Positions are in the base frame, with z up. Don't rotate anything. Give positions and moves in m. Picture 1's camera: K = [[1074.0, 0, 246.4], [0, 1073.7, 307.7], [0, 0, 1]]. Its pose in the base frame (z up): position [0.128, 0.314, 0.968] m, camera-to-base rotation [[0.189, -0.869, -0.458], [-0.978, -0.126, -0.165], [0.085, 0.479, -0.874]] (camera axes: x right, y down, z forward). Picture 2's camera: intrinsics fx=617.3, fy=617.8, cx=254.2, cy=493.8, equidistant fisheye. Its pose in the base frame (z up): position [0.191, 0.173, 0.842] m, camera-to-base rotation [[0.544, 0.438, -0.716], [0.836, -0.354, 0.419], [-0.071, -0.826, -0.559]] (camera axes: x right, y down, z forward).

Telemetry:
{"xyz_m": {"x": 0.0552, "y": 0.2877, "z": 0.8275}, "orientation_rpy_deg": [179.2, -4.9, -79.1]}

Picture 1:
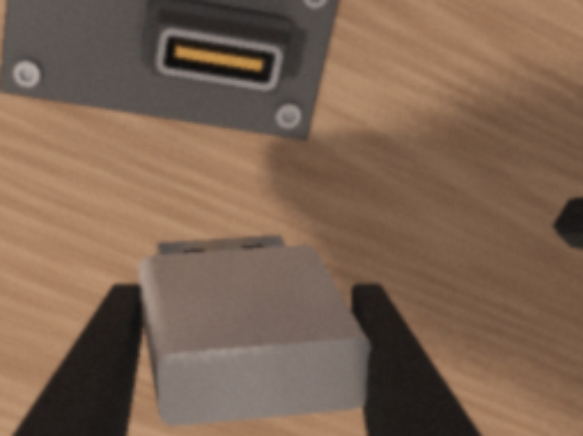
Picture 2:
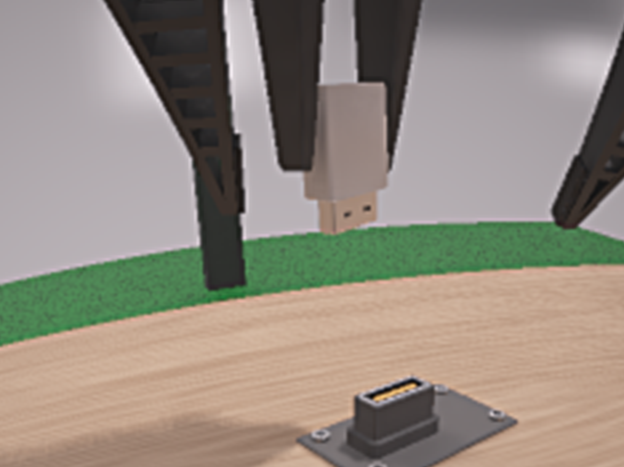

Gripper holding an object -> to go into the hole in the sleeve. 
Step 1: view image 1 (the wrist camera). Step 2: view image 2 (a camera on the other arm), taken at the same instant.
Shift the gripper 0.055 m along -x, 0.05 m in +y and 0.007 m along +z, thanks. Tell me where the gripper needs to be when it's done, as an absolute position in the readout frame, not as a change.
{"x": 0.0002, "y": 0.3377, "z": 0.8345}
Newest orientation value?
[179.2, -4.9, -79.1]
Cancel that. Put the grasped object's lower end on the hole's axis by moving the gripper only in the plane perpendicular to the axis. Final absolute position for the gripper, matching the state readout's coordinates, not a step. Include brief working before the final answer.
Now at {"x": 0.0552, "y": 0.2877, "z": 0.8275}
Move by {"x": 0.0192, "y": 0.0006, "z": 0.0000}
x: 0.0552 + 0.0192 = 0.0744
y: 0.2877 + 0.0006 = 0.2883
z: 0.8275 + 0.0000 = 0.8275
Answer: {"x": 0.0744, "y": 0.2883, "z": 0.8275}
